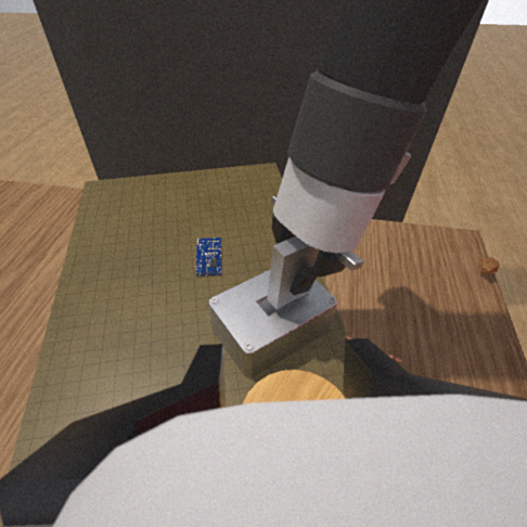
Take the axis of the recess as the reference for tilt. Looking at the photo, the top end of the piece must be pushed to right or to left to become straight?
left
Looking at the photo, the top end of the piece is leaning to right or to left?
right
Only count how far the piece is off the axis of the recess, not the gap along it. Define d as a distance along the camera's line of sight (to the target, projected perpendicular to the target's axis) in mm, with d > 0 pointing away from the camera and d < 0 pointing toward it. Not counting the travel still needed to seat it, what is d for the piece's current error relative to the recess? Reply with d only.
-3.5
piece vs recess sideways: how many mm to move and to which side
5.7 mm, left
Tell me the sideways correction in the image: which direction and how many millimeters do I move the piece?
Left, 5.7 mm
